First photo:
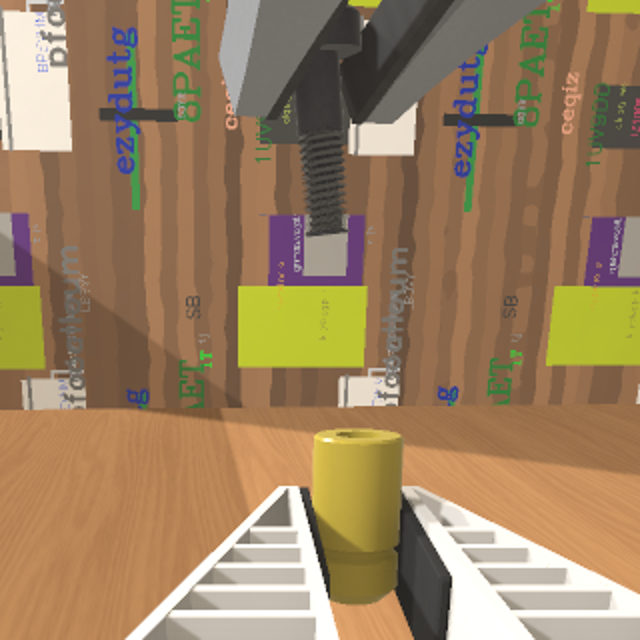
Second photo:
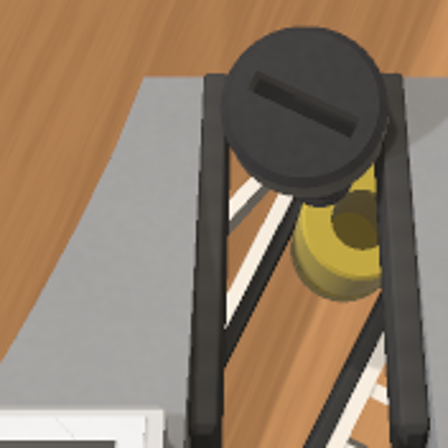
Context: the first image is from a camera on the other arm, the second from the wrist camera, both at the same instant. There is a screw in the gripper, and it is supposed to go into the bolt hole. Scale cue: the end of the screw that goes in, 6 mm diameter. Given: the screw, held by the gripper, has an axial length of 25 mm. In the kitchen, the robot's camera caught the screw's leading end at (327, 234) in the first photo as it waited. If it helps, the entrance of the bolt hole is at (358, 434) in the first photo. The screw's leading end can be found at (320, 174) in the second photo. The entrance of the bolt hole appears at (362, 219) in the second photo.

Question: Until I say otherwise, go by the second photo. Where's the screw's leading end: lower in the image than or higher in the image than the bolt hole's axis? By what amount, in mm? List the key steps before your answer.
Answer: Tip at (320, 174), bolt hole at (362, 219)
Gap along the axis ≈ 26.5 mm
Pushed straight in, it lands at (301, 224)
Its miss has a component of 5.7 px down in the image
Scale that way ≈ 9.43 px/mm
Offset = 5.7 / 9.43 = 0.6 mm
Final answer: 0.6 mm lower
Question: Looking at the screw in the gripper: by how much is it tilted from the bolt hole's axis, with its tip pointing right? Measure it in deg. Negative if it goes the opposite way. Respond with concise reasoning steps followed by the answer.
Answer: Tip at (320, 174)
20 mm back along its center line: (307, 121)
If it were straight, that would be at (340, 119)
The difference has a component of 33.2 px left
At about 14.07 px/mm, that's 33.2 / 14.07 = 2.4 mm
Its back end leans asin(2.4 / 20) = 7° that way, so its tip points right
Final answer: 7
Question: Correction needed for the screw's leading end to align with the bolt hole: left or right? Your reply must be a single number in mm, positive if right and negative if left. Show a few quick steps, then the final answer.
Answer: Tip at (320, 174), bolt hole at (362, 219)
Gap along the axis ≈ 26.5 mm
Pushed straight in, it lands at (301, 224)
Its miss has a component of 60.9 px left
Scale that way ≈ 9.58 px/mm
Offset = 60.9 / 9.58 = 6.4 mm
Final answer: 6.4
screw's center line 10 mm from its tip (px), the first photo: (321, 150)
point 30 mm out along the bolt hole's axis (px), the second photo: (399, 160)
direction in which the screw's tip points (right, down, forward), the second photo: [0.07, 0.19, 0.98]
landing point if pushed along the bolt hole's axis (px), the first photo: (322, 438)
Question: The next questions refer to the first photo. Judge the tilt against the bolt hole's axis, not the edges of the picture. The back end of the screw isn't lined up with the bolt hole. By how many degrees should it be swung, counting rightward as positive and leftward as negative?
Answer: +6°
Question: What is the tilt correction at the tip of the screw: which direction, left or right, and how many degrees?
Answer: Left, 6°
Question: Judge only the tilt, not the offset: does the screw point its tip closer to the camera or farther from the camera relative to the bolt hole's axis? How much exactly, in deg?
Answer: 4° farther
